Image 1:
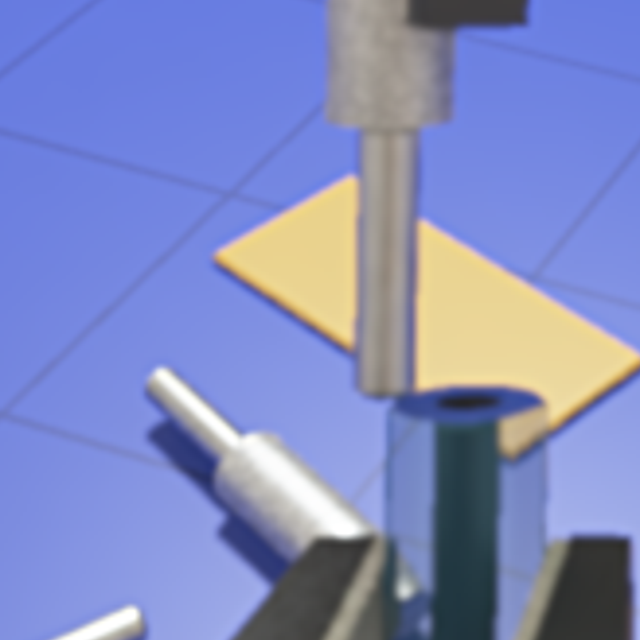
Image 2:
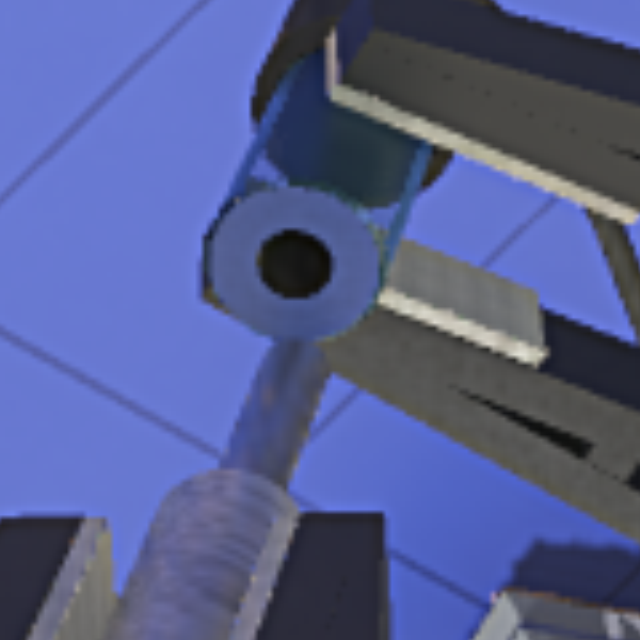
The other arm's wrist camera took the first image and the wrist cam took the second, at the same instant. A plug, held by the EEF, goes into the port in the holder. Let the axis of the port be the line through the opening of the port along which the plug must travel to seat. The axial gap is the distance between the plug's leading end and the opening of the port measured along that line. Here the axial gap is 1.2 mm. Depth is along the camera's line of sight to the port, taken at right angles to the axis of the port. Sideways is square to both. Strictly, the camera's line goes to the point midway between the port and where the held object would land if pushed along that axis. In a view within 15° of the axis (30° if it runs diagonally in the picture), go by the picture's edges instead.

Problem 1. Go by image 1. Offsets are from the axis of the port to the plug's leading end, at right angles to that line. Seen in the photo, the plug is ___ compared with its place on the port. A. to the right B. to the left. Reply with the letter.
B
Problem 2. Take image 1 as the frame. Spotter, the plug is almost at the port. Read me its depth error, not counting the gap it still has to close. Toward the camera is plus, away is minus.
+1.8 mm
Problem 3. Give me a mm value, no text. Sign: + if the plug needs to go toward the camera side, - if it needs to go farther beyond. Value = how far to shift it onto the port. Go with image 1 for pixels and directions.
-1.8
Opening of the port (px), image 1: (468, 402)
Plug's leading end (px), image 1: (384, 395)
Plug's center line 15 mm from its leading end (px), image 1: (389, 166)
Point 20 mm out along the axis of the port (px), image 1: (474, 103)
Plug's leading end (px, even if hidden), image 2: (297, 363)
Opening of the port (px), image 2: (294, 264)
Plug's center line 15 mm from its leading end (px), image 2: (242, 506)
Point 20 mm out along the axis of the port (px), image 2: (218, 449)
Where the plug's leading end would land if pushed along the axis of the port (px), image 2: (301, 352)
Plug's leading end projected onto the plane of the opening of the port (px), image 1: (384, 413)
